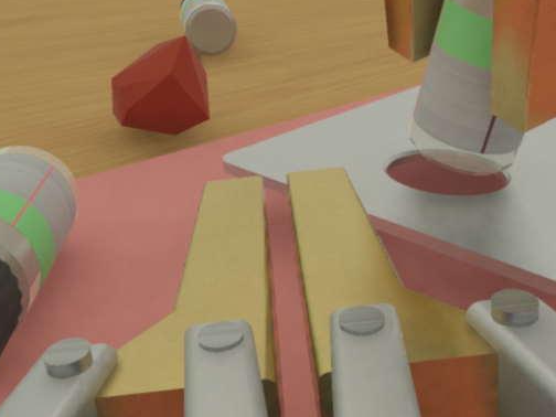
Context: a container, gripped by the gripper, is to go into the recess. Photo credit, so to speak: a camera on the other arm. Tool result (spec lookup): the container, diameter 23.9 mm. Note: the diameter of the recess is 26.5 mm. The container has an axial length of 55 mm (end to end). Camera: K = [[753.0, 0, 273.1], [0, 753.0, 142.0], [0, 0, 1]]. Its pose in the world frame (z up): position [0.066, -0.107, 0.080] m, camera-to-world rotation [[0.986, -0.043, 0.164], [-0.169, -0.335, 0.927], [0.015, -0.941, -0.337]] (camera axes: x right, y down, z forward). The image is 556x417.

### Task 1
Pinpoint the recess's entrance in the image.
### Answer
x=446, y=170
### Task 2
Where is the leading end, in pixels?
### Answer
x=458, y=151
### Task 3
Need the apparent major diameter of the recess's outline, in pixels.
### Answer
121
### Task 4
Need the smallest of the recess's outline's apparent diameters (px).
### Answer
42
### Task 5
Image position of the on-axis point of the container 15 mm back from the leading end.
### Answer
x=477, y=91
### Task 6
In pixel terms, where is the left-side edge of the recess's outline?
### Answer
x=387, y=164
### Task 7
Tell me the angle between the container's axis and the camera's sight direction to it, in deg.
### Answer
64
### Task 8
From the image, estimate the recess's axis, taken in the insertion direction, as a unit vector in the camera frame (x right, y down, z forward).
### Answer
[-0.01, 0.94, 0.34]
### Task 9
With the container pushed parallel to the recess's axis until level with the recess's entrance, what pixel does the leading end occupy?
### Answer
x=456, y=168
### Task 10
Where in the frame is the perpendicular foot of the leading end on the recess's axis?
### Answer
x=447, y=153
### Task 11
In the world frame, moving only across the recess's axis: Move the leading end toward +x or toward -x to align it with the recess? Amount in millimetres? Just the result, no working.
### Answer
2.9 mm -x
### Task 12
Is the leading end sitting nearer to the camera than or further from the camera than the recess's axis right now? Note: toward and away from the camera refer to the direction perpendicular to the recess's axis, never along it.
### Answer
further
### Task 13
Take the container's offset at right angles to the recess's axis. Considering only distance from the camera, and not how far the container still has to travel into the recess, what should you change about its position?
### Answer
Move it closer to the camera
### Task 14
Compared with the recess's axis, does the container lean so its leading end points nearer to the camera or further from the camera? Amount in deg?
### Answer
7 deg further
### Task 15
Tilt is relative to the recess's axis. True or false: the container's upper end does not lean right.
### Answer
false
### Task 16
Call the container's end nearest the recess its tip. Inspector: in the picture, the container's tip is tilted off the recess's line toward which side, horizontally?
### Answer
Left
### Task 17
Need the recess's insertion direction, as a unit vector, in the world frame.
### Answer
[0.00, 0.00, -1.00]
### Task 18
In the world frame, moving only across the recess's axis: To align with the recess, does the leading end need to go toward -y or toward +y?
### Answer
-y
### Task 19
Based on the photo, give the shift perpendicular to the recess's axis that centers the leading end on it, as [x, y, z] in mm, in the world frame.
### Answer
[-2.9, -0.8, 0.0]
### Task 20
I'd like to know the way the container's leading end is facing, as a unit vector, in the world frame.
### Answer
[-0.11, 0.19, -0.98]
